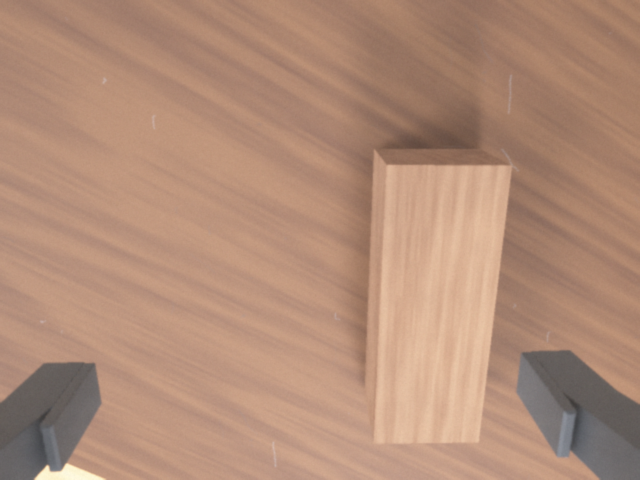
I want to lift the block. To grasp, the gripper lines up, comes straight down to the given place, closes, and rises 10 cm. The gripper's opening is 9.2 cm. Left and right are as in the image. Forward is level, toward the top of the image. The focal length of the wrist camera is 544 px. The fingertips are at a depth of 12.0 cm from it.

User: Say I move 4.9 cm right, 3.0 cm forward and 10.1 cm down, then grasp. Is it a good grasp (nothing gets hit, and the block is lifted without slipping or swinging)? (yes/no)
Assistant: yes

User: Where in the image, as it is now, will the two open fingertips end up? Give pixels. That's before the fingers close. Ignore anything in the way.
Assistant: (314, 161) and (554, 157)
